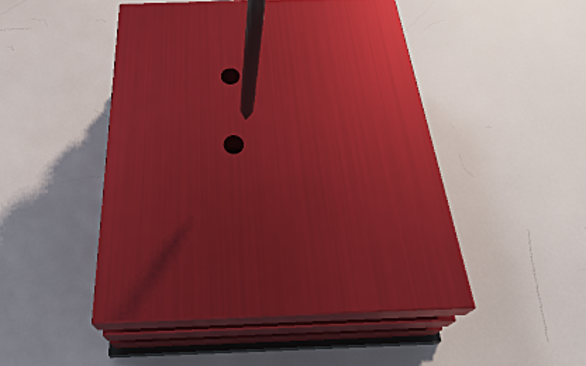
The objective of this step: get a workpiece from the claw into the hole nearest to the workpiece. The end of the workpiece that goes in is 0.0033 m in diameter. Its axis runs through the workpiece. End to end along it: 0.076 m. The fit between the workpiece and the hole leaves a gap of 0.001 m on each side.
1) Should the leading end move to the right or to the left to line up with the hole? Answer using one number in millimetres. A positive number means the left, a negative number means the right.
2.8
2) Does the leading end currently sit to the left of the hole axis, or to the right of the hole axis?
right
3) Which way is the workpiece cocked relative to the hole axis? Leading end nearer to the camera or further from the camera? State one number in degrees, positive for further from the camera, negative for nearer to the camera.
0
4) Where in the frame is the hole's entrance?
(233, 144)
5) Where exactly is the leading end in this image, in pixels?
(245, 118)
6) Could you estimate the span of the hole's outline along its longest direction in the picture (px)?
21
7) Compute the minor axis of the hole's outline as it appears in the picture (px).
19
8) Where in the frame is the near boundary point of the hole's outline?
(233, 154)
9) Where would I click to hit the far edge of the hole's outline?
(234, 135)
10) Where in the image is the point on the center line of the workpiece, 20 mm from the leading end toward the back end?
(249, 75)
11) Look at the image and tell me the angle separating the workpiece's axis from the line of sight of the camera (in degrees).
28
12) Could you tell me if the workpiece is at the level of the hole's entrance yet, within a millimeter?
no
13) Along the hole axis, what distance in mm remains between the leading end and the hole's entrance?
13.9 mm
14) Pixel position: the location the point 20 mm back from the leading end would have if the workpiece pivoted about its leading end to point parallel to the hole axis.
(248, 75)
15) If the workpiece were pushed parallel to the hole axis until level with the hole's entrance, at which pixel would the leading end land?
(244, 143)
